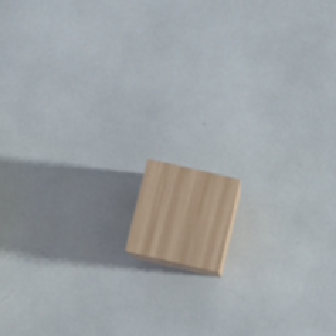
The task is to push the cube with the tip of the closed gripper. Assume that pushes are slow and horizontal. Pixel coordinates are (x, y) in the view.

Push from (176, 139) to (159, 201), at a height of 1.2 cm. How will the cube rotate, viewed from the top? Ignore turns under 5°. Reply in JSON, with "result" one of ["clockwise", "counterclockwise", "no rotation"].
{"result": "counterclockwise"}
